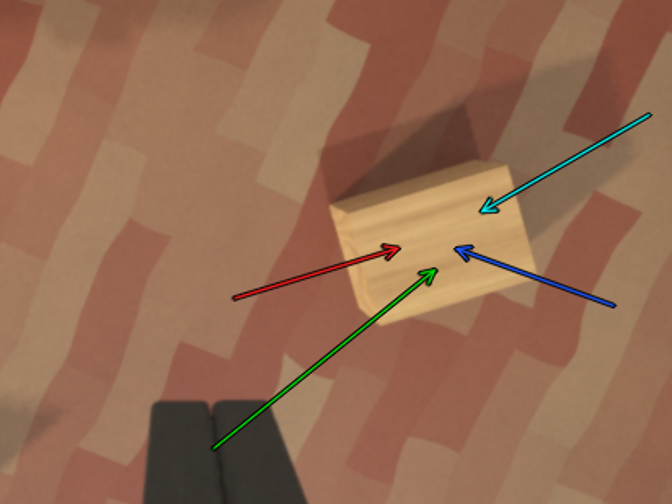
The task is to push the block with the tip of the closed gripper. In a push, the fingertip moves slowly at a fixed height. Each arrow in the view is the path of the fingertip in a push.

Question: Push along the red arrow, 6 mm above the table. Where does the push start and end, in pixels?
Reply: From (234, 298) to (397, 248)

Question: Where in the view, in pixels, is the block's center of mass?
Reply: (429, 239)

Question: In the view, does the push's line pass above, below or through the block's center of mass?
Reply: Through it

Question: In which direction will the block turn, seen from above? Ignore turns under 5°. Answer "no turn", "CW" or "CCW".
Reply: no turn
